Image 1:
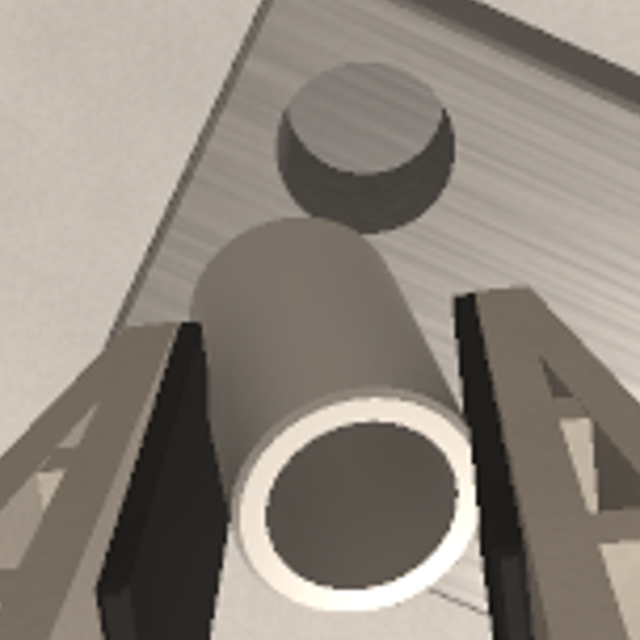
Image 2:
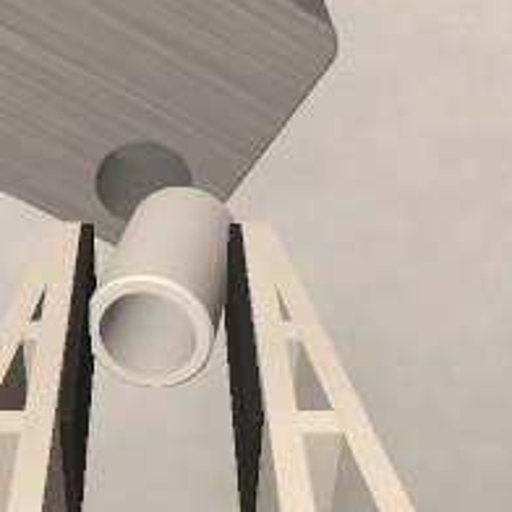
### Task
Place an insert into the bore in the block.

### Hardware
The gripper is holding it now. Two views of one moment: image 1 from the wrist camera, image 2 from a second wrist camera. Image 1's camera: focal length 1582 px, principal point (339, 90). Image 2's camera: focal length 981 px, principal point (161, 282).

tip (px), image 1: (294, 312)
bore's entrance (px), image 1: (365, 149)
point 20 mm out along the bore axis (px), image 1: (365, 207)
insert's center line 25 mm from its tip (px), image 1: (351, 474)
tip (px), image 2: (184, 238)
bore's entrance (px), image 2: (143, 184)
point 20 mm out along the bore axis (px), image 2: (142, 246)
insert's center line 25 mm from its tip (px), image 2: (153, 319)
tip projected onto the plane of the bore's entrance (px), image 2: (181, 153)
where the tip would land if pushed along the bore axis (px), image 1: (305, 218)

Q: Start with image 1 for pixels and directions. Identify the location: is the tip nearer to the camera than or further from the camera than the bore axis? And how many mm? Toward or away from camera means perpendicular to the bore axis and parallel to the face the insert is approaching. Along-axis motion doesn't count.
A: further, 8 mm

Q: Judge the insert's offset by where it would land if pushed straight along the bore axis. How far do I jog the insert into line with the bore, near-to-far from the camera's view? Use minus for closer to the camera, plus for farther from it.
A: -8 mm

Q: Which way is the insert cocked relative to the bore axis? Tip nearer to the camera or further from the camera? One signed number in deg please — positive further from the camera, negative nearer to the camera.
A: -6

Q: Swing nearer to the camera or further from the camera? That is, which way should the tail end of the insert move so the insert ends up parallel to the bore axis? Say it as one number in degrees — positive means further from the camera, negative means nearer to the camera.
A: -6

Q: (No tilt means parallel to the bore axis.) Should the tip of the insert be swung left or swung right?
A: It should be swung right.

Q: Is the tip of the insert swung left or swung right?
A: It's swung left.
